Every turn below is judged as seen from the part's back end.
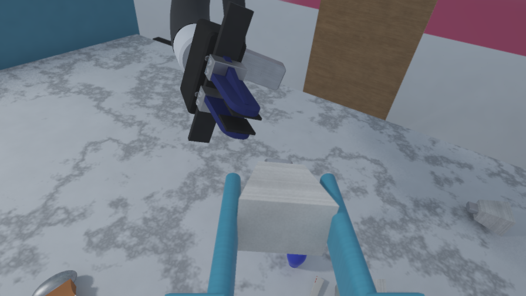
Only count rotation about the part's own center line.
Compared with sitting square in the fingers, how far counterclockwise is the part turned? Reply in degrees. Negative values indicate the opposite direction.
-5

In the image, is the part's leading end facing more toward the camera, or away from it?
away

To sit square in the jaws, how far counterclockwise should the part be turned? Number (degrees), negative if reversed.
5
